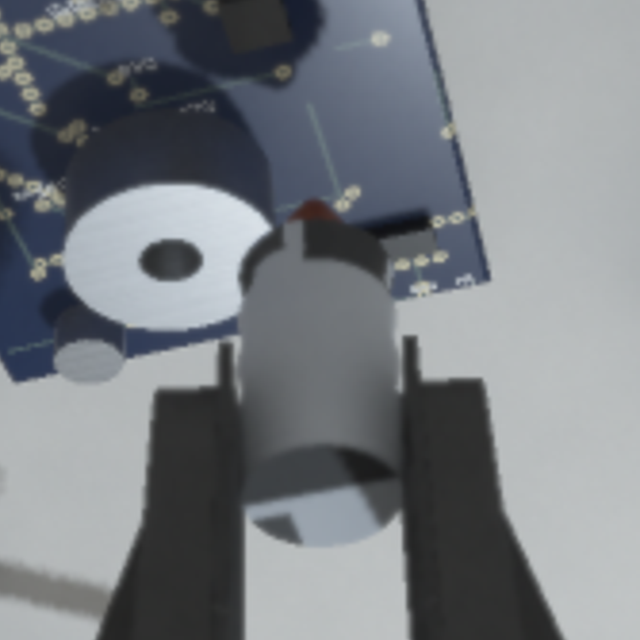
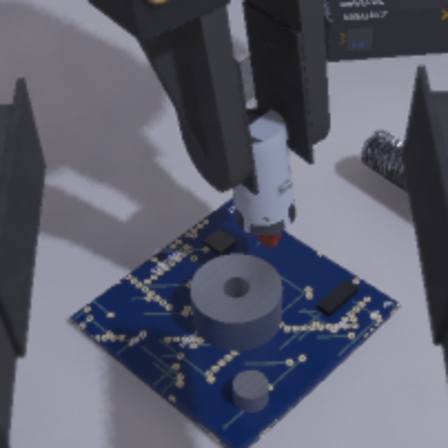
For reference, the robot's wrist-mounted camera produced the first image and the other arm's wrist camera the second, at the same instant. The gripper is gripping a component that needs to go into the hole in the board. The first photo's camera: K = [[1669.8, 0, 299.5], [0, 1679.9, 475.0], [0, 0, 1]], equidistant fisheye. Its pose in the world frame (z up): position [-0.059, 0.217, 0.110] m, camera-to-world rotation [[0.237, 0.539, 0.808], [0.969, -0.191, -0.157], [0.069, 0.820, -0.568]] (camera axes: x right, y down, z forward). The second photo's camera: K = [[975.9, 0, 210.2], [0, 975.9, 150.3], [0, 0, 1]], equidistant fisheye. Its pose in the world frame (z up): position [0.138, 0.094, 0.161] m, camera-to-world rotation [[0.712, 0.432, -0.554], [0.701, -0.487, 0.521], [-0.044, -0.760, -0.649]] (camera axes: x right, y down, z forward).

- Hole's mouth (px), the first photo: (170,260)
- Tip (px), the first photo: (313,210)
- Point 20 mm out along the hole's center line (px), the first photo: (176,448)
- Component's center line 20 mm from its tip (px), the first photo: (319,384)
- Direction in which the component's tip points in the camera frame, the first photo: [-0.01, -0.76, 0.65]
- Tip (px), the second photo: (270,243)
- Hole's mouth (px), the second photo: (236,287)
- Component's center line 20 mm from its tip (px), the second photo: (259,170)
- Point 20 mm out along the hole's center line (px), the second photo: (233,217)
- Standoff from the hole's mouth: 1 mm
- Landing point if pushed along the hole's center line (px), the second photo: (270,245)
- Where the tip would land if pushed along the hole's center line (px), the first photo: (313,205)
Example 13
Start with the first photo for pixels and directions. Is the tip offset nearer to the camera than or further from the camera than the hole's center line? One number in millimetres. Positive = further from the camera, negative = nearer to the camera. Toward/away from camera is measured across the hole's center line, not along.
-6
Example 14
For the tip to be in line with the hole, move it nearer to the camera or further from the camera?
Further
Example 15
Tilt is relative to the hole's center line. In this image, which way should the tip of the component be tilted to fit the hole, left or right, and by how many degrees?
Left, 3 degrees
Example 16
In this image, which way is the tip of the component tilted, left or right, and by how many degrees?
Right, 3 degrees
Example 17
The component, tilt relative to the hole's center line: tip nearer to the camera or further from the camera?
Further
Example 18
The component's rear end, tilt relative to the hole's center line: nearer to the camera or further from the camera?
Nearer
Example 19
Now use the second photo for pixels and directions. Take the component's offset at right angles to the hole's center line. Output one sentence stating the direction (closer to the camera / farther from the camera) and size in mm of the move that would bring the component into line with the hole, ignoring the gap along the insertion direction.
Move it 12 mm closer to the camera.
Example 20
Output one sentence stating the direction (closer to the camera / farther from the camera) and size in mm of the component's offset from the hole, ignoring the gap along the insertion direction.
The component is 12 mm farther from the camera.
